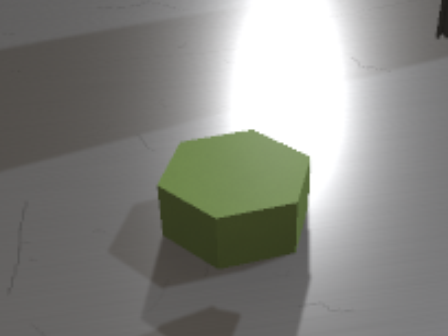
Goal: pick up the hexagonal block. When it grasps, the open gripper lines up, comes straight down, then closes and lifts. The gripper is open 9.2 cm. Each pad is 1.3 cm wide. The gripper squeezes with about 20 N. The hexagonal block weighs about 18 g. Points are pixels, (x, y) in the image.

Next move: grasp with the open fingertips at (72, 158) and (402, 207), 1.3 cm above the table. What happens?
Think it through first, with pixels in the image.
Way in: clear.
The fingers overlap it by 0.3 cm from their tips.
Width at the pads: 3.6 cm
Once gripped, the pads press on it head-on.
Weight: about 18 g
Center of mass: (236, 196), 0.1 cm horizontally from the middle of where it's gripped
The pads can hold that.
Answer: It's held firmly, and lifts cleanly.
